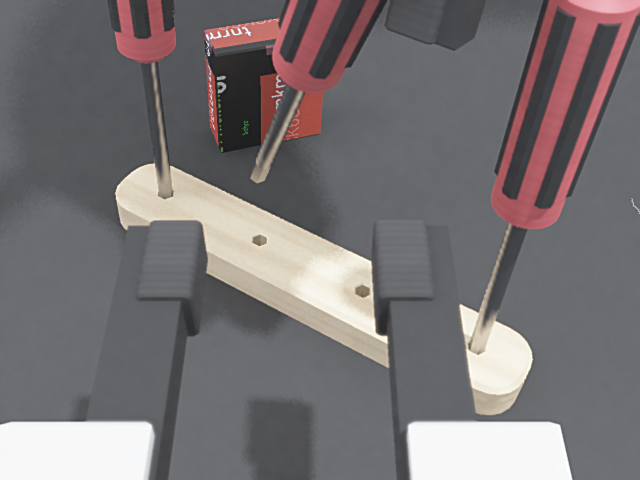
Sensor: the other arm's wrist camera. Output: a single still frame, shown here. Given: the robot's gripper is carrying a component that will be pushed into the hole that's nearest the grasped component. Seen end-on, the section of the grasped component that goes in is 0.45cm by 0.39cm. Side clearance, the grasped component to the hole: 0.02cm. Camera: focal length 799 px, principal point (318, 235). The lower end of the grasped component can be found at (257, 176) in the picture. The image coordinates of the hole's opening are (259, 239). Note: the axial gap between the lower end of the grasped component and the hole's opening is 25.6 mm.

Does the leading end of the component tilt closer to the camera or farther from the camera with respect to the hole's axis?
Farther
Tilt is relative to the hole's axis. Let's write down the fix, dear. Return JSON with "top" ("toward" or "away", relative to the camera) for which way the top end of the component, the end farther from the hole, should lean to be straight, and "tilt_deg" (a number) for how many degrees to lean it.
{"top": "away", "tilt_deg": 23}
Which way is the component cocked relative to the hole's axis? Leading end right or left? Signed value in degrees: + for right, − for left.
-10
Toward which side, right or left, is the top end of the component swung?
right
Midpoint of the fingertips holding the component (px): (346, 3)
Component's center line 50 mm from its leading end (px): (297, 85)
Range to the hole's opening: 24.0 cm
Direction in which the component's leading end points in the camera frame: [-0.24, 0.33, 0.91]
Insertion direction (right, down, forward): [-0.05, 0.67, 0.74]
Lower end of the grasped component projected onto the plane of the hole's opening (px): (258, 238)
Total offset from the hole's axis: 0.6 mm
